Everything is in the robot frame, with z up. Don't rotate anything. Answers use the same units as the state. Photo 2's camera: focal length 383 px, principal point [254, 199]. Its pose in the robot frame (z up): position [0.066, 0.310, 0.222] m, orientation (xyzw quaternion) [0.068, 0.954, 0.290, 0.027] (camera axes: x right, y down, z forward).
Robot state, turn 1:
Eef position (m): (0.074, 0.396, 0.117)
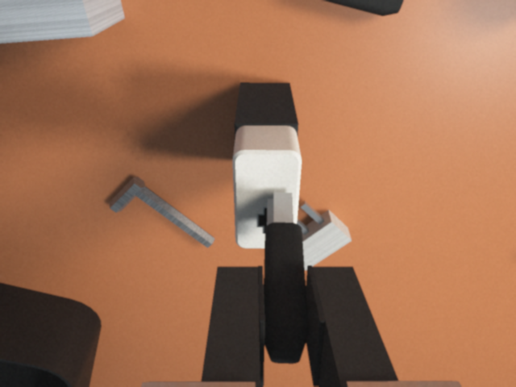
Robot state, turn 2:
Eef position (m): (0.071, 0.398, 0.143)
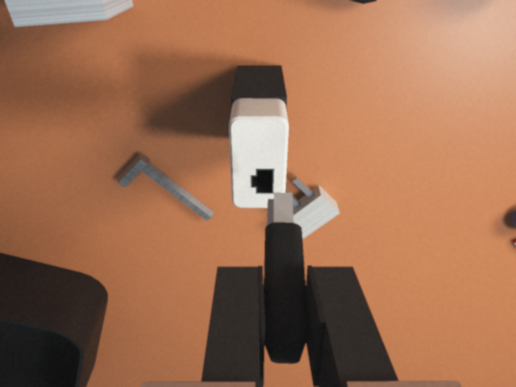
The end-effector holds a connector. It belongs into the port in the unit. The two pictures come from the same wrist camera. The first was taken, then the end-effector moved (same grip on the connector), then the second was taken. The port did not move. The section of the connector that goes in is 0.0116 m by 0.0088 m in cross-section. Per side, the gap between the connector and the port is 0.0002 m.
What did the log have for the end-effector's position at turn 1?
(0.074, 0.396, 0.117)
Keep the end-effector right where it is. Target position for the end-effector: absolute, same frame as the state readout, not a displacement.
(0.071, 0.398, 0.143)
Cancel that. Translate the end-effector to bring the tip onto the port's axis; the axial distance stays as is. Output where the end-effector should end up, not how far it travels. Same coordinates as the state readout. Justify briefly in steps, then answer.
Now at (0.071, 0.398, 0.143)
Move by (0.007, 0.007, 0.000)
x: 0.071 + 0.007 = 0.078
y: 0.398 + 0.007 = 0.405
z: 0.143 + 0.000 = 0.143
Answer: (0.078, 0.405, 0.143)
